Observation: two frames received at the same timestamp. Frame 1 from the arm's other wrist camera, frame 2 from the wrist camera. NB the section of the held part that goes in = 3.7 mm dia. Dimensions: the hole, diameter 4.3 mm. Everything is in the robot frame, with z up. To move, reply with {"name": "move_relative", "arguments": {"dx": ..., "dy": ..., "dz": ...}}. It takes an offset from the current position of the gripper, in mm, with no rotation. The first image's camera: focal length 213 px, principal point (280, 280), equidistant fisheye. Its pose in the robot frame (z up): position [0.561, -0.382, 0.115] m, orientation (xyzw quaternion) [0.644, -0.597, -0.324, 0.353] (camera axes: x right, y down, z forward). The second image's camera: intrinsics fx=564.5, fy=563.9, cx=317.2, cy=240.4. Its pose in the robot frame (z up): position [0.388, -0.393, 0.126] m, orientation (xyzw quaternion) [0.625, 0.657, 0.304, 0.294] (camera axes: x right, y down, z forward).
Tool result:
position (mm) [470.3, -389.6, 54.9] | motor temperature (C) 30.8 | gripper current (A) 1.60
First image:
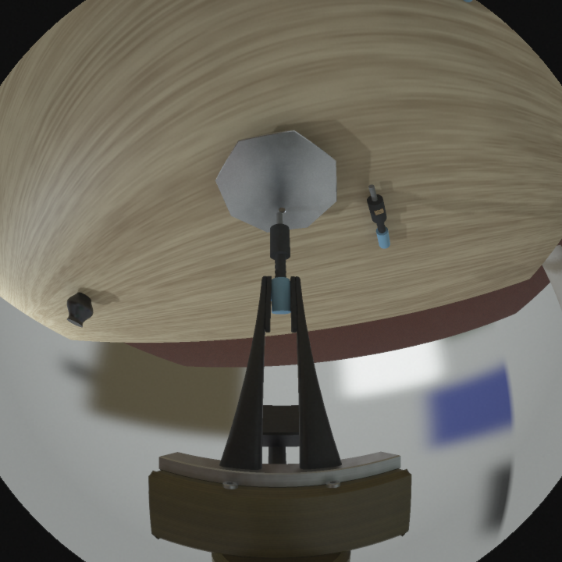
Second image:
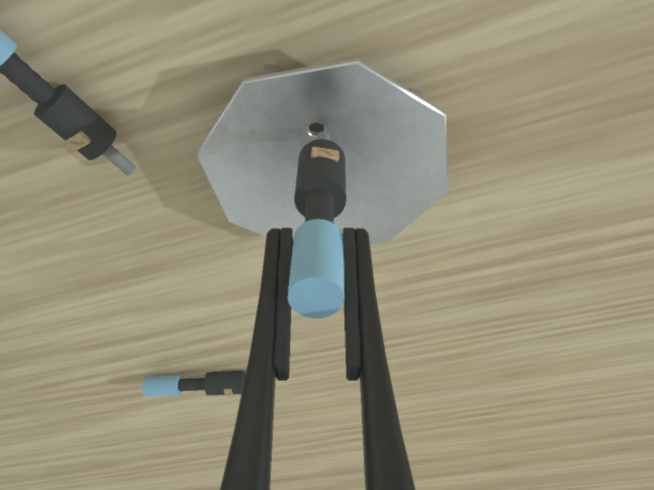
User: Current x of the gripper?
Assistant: 470.3 mm
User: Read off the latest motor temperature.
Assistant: 30.8 C
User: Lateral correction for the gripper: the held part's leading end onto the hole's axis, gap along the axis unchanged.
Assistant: {"name": "move_relative", "arguments": {"dx": 0.1, "dy": -1.6, "dz": 0.0}}
